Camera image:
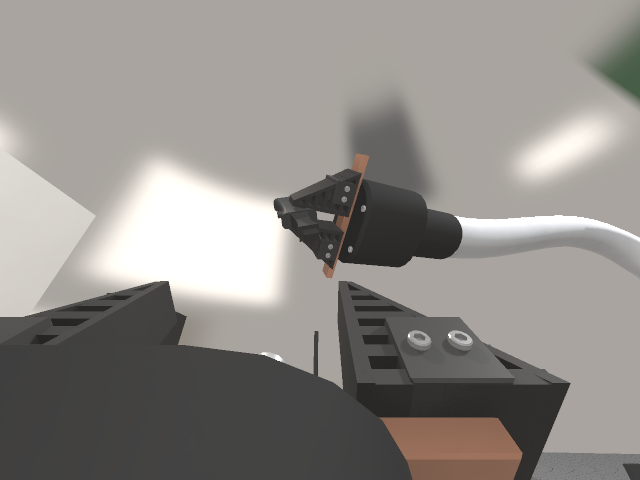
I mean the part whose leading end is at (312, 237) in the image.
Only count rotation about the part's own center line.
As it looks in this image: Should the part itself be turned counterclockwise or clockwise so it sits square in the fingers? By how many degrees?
18° clockwise
